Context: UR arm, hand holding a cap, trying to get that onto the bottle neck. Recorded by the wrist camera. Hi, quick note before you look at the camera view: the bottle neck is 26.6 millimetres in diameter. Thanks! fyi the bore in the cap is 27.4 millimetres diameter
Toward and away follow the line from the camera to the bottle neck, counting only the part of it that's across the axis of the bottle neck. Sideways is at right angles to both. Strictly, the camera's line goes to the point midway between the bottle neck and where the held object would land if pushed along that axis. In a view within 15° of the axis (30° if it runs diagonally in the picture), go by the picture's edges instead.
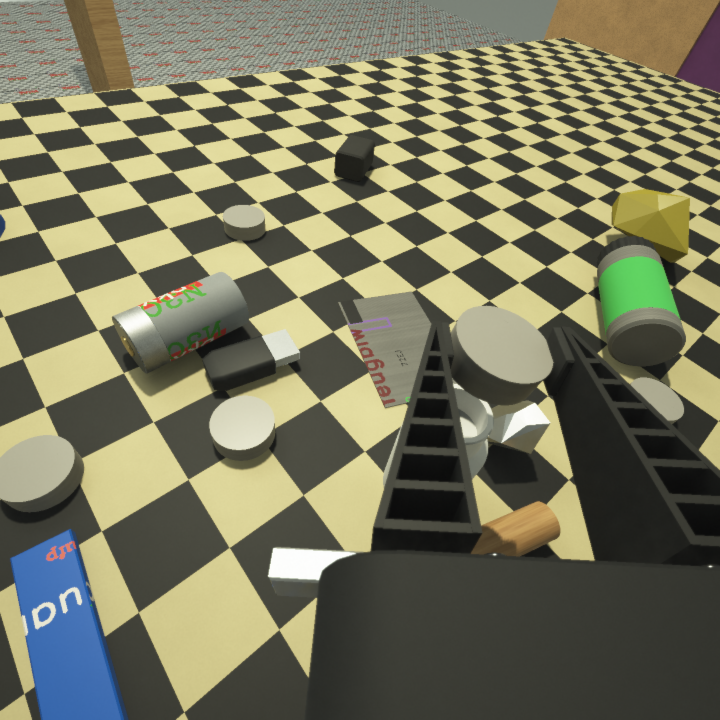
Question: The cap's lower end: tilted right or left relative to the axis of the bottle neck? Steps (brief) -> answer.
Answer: Lower end at (487, 365)
10 mm back along its center line: (502, 344)
If it were straight, that would be at (499, 344)
The difference has a component of 3.1 px right
At about 3.52 px/mm, that's 3.1 / 3.52 = 0.9 mm
Its rear end leans asin(0.9 / 10) = 5° that way, so its lower end points left
Final answer: Left

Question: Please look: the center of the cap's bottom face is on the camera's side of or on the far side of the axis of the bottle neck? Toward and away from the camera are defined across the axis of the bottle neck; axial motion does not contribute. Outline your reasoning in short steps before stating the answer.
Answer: Lower end at (487, 365), bottle neck at (458, 411)
Gap along the axis ≈ 29.3 mm
Pushed straight on, it lands at (459, 415)
Its miss has a component of 3.0 px towards the camera
Scale that way ≈ 2.14 px/mm
Offset = 3.0 / 2.14 = 1.4 mm
Final answer: Camera's side

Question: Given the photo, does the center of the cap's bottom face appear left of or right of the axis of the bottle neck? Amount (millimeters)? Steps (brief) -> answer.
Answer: Lower end at (487, 365), bottle neck at (458, 411)
Gap along the axis ≈ 29.3 mm
Pushed straight on, it lands at (459, 415)
Its miss has a component of 2.5 px right
Scale that way ≈ 2.82 px/mm
Offset = 2.5 / 2.82 = 0.9 mm
Final answer: 0.9 mm right
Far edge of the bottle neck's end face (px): (471, 389)
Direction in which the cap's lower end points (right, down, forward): [-0.22, 0.62, 0.75]
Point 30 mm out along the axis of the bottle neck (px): (487, 359)
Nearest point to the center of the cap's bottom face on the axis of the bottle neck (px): (486, 361)
